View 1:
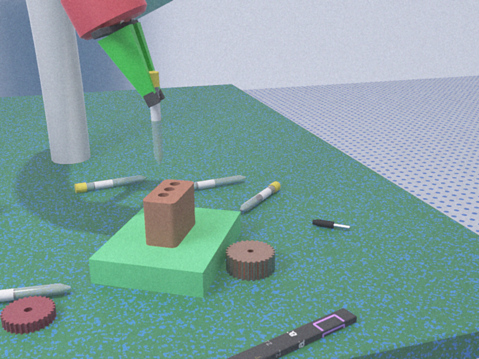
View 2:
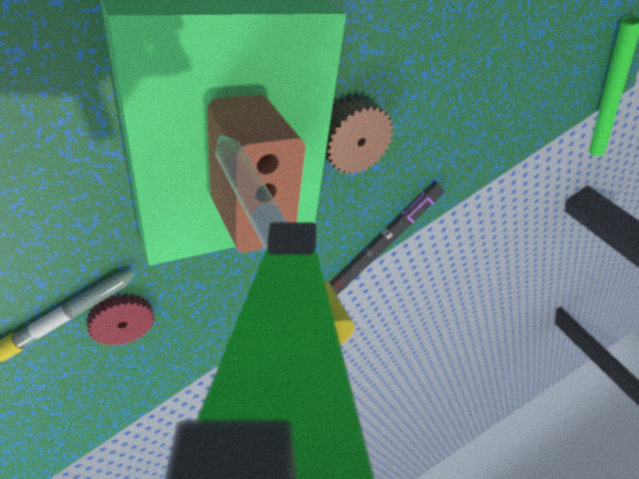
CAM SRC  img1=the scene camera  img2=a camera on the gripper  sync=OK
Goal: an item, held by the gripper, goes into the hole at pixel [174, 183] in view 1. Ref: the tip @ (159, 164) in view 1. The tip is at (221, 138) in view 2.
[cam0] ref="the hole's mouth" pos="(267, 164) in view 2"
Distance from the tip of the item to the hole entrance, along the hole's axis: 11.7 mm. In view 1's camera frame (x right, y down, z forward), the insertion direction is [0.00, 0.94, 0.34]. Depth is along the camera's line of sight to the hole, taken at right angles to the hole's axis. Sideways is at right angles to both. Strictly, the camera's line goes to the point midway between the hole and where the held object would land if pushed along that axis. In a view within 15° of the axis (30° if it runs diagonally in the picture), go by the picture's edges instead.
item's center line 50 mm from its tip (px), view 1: (155, 116)
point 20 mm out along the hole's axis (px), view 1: (173, 164)
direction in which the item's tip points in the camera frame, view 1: [0.02, 0.93, 0.36]
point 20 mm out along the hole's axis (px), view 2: (285, 189)
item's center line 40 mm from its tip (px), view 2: (258, 203)
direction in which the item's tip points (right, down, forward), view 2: [-0.42, -0.66, 0.63]
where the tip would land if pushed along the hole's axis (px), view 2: (212, 123)
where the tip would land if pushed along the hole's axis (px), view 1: (160, 174)

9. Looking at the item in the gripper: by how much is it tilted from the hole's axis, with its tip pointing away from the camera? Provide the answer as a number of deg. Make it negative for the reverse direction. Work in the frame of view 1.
1

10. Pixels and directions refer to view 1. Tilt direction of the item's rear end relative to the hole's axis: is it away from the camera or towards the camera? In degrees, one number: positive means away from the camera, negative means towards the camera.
-1

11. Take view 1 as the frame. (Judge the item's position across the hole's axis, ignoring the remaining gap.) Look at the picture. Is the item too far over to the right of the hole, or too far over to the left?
left

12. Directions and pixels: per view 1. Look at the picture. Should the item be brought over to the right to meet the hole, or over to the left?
right

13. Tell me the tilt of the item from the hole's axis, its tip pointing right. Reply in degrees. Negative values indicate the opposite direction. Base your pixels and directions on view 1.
1

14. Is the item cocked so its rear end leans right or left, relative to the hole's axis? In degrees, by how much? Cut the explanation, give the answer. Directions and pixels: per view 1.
left, 1 deg

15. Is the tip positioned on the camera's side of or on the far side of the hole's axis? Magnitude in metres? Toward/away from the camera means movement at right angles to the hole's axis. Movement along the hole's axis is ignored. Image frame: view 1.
far side, 0.0295 m

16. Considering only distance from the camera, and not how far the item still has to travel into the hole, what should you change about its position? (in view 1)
Move it closer to the camera
